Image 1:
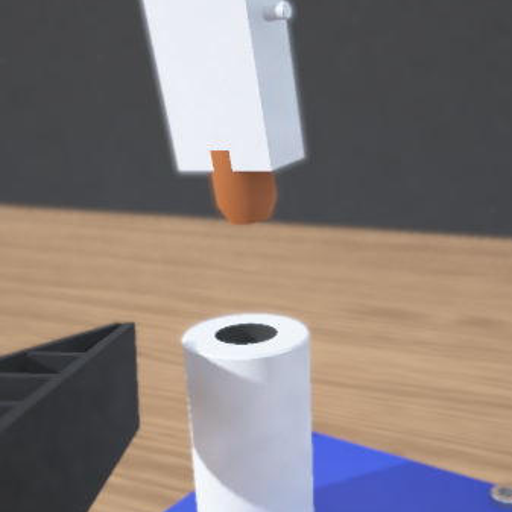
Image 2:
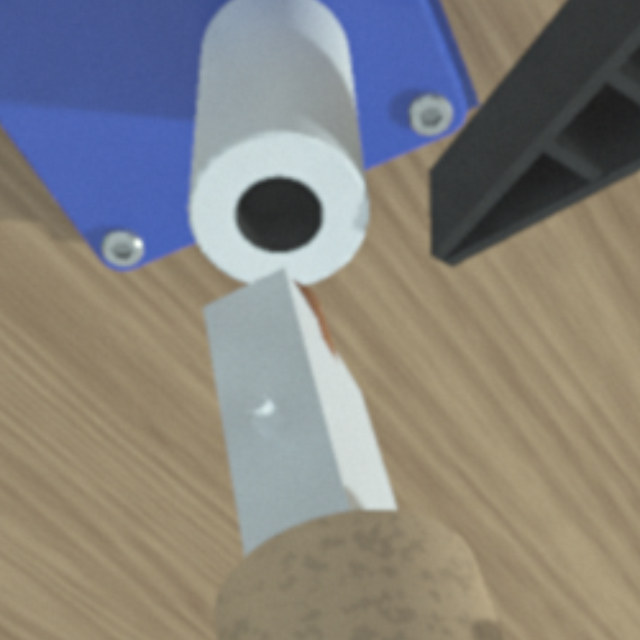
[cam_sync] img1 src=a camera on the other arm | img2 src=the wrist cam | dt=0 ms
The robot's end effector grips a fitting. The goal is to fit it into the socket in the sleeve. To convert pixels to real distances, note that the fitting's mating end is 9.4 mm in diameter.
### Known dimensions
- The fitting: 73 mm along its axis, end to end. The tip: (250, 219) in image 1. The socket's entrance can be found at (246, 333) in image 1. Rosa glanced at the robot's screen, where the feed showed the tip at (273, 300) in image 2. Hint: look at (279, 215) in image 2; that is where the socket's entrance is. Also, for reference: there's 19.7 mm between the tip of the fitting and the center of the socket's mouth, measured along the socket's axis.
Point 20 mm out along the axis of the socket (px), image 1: (239, 215)
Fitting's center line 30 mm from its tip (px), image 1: (214, 11)
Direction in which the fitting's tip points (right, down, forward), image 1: [0.12, 0.91, 0.41]
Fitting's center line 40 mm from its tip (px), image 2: (345, 594)
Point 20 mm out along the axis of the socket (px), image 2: (281, 318)
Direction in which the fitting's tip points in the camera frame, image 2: [-0.19, -0.67, 0.71]
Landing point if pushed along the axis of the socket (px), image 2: (271, 200)
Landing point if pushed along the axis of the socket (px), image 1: (256, 335)
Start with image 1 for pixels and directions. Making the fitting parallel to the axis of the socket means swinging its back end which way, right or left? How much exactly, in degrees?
Right, 7°
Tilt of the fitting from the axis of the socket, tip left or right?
Right
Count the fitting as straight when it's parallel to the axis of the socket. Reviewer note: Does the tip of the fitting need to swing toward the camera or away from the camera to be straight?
The tip needs to swing 4° toward the camera.
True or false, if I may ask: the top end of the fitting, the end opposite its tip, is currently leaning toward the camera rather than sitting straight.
True
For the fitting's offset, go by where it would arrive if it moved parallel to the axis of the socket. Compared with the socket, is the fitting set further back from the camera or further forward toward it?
Further forward
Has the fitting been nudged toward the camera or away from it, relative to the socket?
Toward it
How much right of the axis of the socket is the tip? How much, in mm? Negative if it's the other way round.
+1.7
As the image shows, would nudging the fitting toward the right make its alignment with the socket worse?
Yes
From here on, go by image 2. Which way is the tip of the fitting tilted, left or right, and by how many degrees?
Left, 8 degrees
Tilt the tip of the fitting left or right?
Right
